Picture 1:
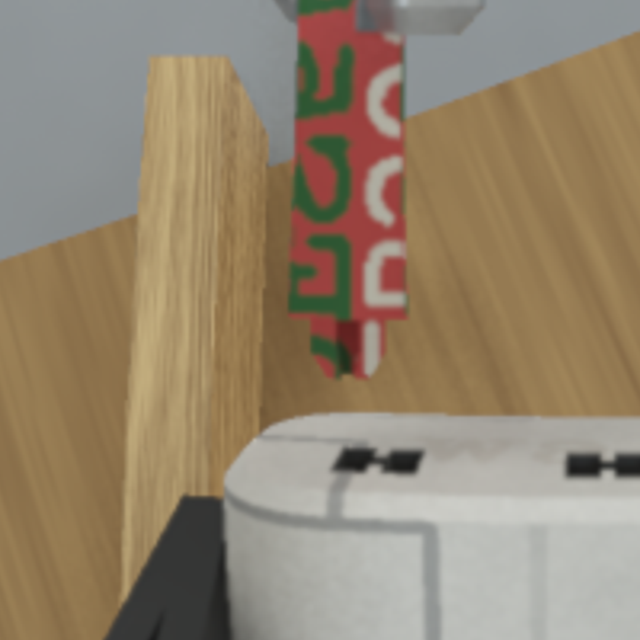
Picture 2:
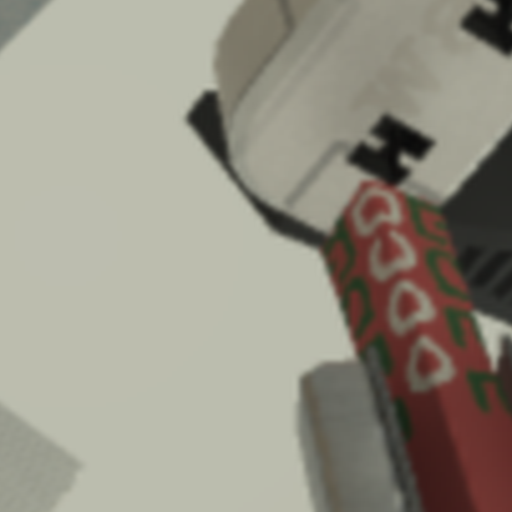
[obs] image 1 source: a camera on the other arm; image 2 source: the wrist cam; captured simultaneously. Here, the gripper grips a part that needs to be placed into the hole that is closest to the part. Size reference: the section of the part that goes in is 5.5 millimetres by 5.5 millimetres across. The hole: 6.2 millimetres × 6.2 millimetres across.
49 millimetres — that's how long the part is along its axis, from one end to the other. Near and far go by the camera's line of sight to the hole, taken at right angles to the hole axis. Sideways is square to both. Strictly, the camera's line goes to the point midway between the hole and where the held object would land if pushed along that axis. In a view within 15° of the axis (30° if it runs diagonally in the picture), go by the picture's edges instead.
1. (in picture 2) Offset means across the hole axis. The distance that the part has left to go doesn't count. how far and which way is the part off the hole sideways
3.2 mm left
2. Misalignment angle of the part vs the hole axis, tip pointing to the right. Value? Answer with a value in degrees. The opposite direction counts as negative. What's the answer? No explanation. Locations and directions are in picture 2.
-1
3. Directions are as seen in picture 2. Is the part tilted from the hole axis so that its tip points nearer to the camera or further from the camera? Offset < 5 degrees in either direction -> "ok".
ok
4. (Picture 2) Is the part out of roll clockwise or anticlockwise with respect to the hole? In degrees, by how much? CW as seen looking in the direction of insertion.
8 degrees anticlockwise
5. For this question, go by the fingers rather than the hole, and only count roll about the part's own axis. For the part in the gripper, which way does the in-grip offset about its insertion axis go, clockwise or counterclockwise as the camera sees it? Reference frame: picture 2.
clockwise
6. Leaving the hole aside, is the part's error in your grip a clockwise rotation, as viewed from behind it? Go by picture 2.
Yes
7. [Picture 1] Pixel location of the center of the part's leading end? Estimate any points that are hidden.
(348, 373)
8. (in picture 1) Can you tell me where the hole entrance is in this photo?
(378, 460)
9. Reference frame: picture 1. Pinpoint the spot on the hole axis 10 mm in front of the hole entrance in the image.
(375, 329)
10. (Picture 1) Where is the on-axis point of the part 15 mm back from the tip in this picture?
(349, 175)
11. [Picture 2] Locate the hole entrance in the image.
(390, 151)
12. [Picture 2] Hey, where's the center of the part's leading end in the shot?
(368, 197)
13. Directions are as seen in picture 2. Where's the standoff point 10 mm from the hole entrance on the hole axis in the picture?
(412, 214)
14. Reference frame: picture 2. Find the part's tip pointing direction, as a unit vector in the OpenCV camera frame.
[-0.02, -0.58, 0.81]
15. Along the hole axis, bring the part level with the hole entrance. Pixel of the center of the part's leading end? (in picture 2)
(356, 160)
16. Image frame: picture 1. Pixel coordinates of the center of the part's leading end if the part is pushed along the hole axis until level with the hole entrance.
(350, 450)
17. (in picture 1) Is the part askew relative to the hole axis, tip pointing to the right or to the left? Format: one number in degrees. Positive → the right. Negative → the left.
-1
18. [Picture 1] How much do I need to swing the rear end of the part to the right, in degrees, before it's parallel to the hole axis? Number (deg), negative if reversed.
-1
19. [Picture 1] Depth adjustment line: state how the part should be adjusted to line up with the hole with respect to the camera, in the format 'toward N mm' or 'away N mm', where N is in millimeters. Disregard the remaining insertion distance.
toward 2.5 mm
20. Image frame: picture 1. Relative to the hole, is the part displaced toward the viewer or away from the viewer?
Away from the viewer
